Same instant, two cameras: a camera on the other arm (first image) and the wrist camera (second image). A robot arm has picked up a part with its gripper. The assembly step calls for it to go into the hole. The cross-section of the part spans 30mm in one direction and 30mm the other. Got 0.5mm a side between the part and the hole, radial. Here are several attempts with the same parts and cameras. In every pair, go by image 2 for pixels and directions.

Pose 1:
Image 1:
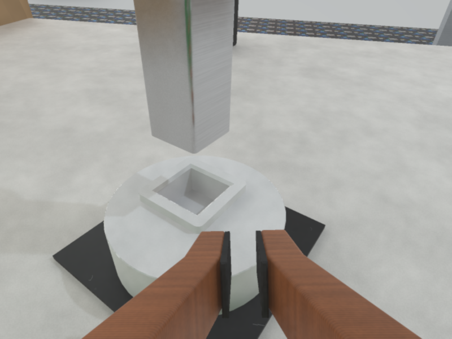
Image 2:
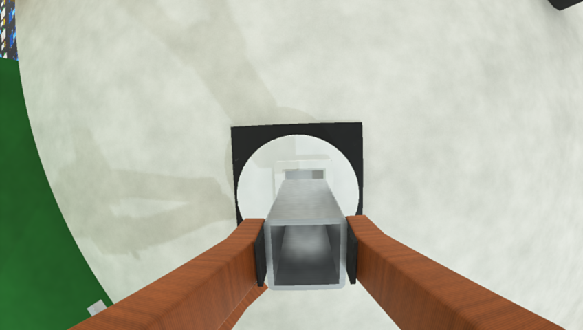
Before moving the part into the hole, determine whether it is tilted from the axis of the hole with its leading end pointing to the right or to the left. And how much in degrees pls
0.0°

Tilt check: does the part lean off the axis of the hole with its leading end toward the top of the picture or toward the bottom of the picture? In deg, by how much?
0.0°

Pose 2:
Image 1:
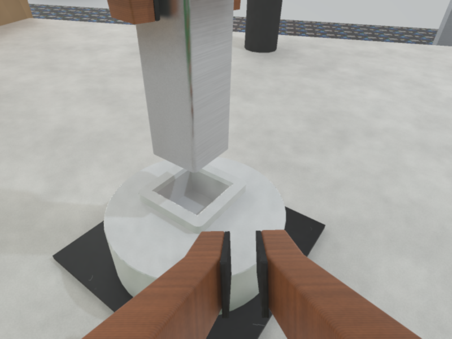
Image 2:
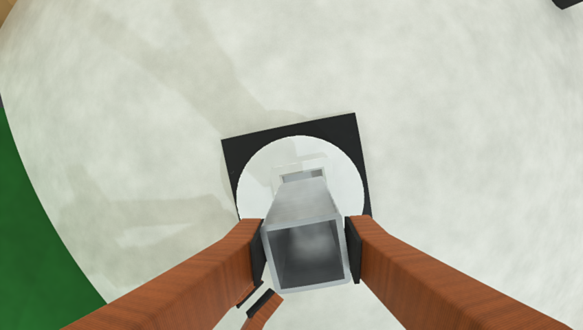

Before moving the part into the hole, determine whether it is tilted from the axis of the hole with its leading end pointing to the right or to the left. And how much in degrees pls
0.0°

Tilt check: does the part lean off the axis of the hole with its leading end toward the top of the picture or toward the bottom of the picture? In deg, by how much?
0.0°

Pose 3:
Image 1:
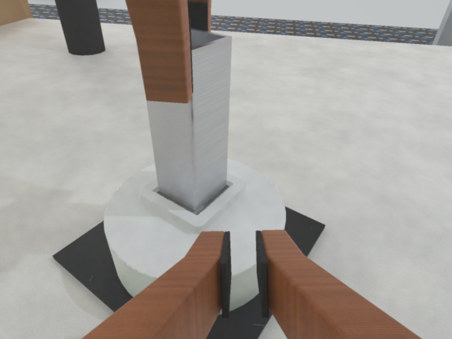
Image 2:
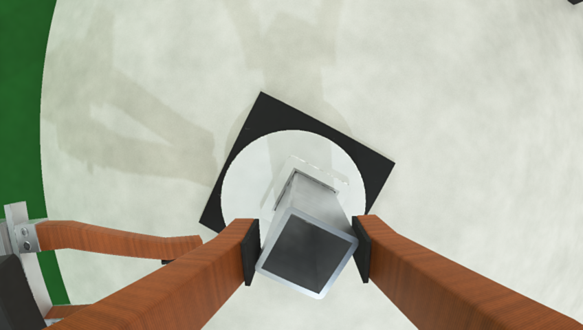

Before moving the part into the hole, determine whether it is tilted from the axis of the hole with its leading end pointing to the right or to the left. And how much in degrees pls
right, 0.1°

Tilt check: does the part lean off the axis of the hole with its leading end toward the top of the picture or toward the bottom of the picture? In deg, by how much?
0.0°

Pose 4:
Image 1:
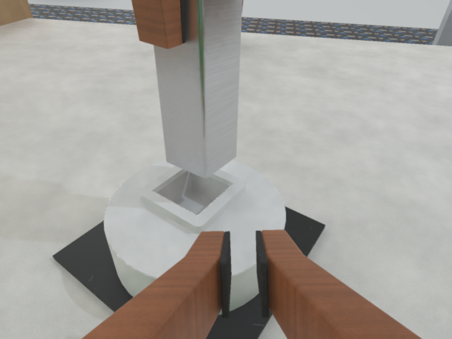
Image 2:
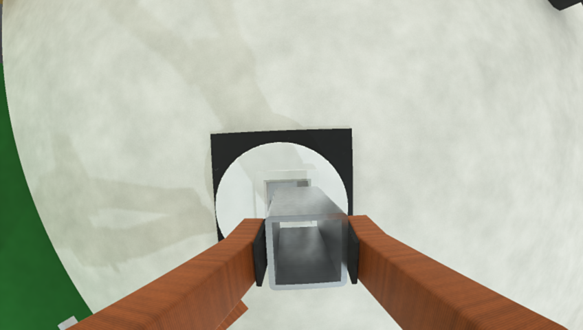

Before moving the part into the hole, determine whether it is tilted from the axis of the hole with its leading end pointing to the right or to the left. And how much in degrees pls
left, 2.1°

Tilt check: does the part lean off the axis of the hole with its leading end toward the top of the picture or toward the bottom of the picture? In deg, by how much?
down, 2.6°
